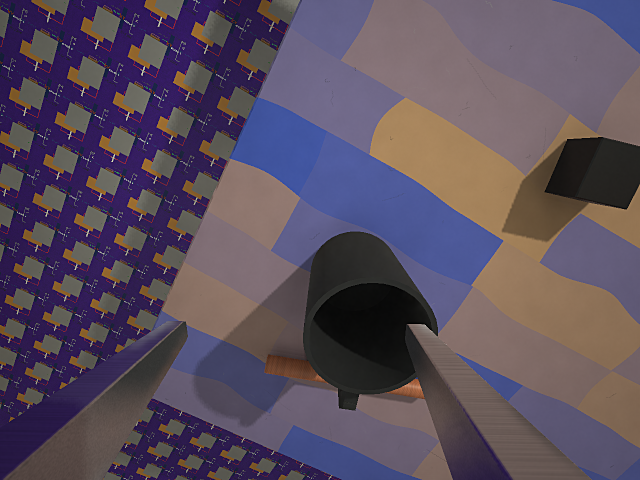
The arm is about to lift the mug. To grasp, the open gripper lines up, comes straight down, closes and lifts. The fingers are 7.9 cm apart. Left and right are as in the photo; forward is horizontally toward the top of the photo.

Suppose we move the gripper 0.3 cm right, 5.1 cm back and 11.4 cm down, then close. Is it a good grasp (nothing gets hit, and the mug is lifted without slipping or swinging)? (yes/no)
yes

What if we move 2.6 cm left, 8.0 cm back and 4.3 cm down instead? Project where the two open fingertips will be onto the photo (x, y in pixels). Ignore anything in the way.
(193, 408) and (330, 411)

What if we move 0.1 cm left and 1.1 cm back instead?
(188, 354) and (401, 357)

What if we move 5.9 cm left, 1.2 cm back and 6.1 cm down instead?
(134, 286) and (272, 288)

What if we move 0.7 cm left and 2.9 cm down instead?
(200, 292) and (373, 294)
